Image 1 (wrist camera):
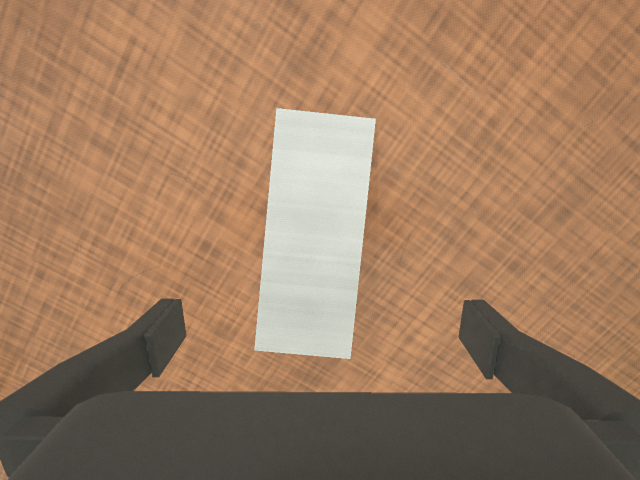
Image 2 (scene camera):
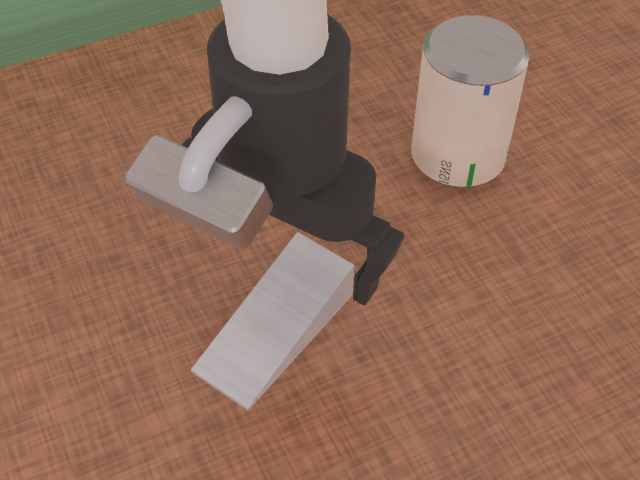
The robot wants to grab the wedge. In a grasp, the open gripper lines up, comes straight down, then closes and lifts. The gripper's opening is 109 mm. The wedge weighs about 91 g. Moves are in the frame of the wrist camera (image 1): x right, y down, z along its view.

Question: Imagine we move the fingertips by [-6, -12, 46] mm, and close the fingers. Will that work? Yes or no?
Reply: Yes

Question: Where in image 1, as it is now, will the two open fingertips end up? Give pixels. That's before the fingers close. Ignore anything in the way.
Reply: [207, 274] and [412, 275]
